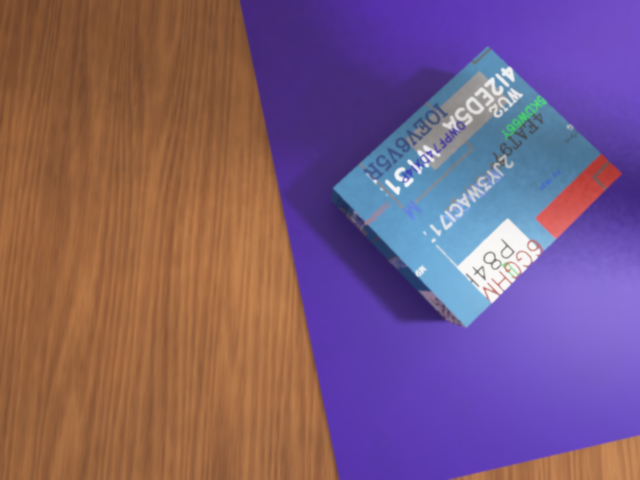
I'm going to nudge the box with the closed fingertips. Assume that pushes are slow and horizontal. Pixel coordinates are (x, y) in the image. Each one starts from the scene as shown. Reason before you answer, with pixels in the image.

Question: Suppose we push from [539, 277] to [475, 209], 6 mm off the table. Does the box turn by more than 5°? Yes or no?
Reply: Center of mass: [466, 187]
Looking along the push, its line passes 1 mm left of the center of mass.
That leaves almost no lever to turn it.
Answer: No

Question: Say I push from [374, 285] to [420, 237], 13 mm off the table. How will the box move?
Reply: Center of mass: [466, 187]
Looking along the push, its line passes 1 mm right of the center of mass.
That leaves almost no lever to turn it.
Answer: It slides along with almost no turn.
